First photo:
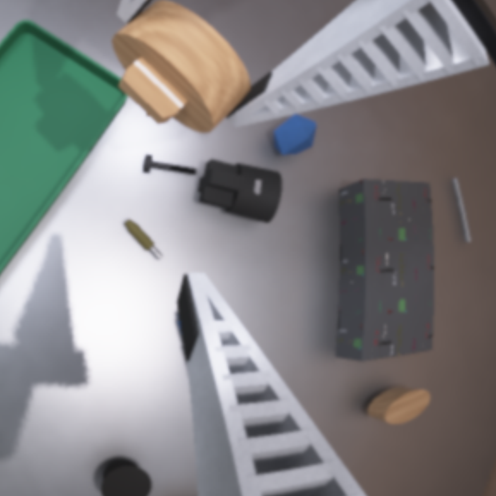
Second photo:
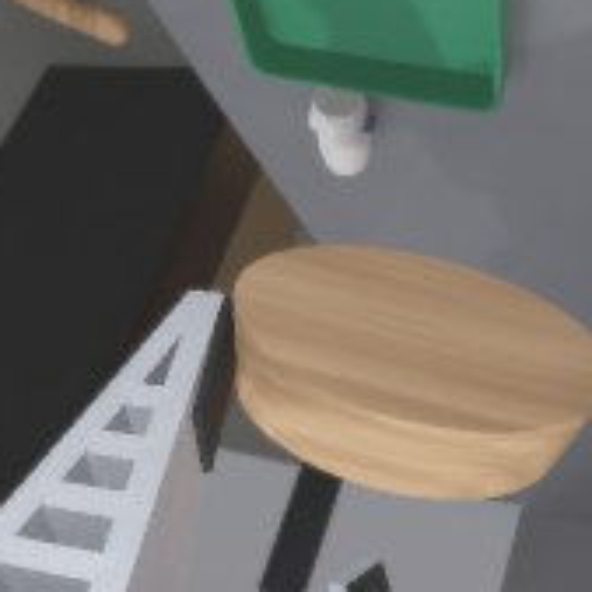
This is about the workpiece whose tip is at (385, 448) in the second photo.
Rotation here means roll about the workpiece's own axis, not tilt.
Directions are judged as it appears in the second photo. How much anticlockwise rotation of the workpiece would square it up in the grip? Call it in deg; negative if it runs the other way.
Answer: 10

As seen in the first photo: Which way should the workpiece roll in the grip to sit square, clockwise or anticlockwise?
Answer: Clockwise

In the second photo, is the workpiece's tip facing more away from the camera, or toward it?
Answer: Away

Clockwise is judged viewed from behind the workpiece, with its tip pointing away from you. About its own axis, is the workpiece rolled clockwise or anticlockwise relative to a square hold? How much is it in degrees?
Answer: Clockwise, 10 deg
